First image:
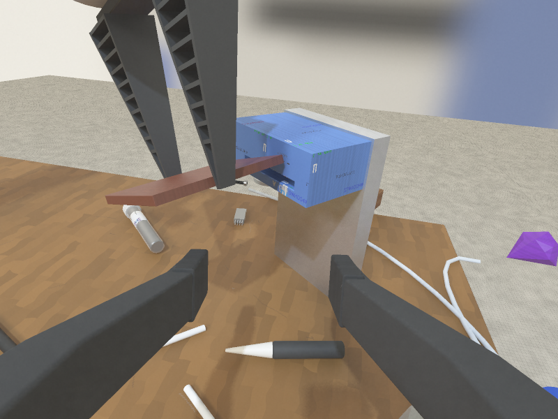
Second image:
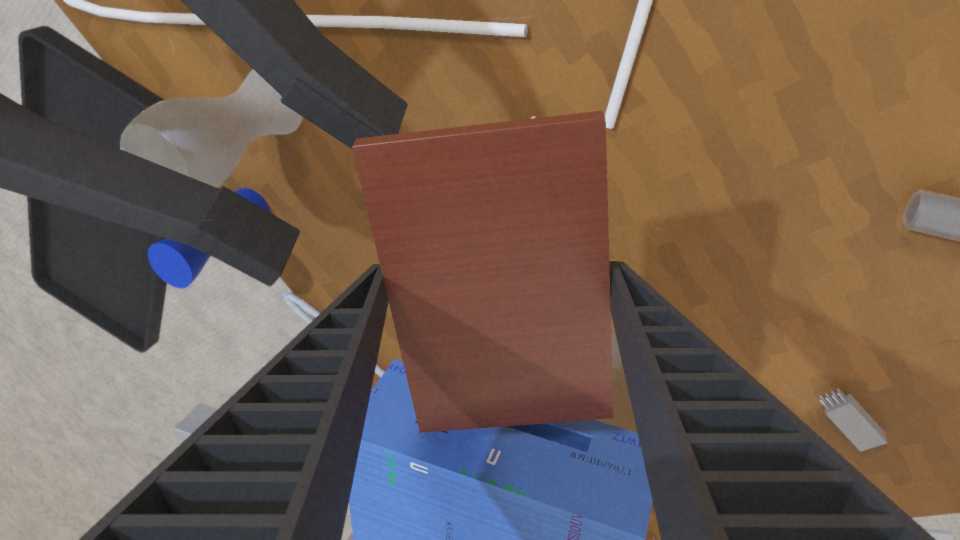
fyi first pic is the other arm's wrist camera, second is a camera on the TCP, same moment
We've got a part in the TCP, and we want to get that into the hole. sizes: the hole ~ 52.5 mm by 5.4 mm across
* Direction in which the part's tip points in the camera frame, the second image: [0.12, 0.85, 0.51]
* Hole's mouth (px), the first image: [266, 171]
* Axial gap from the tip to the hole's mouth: 0.0066 m
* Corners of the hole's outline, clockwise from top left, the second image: [420, 383], [591, 436], [587, 450], [412, 395]
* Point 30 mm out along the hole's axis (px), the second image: [506, 335]
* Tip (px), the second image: [515, 419]
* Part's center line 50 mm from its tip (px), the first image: [185, 182]
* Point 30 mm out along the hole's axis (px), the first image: [225, 180]
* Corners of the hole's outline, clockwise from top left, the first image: [244, 154], [294, 181], [293, 190], [243, 162]
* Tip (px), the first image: [253, 161]

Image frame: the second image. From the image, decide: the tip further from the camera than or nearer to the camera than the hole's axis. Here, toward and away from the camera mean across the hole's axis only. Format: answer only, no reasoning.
Nearer

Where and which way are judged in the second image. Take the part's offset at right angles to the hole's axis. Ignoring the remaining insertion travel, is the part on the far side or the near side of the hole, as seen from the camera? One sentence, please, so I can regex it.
It is on the near side.
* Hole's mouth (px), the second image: [499, 415]
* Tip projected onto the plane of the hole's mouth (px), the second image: [513, 436]
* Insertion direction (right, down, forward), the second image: [-0.04, 0.82, 0.57]
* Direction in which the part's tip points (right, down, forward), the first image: [0.66, -0.31, 0.68]

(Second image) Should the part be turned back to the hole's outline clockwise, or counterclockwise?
clockwise
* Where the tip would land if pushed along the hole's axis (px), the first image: [261, 159]

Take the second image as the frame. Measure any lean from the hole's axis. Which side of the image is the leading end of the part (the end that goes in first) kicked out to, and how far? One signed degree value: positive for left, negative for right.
-9.8°

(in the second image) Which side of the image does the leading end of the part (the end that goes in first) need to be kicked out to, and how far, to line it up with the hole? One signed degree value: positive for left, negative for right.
9.8°

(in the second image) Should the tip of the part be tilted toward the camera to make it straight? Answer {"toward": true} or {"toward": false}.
{"toward": false}

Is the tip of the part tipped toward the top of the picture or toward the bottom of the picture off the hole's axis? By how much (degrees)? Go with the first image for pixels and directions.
Up, 4.3°

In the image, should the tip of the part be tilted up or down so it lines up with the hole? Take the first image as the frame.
down
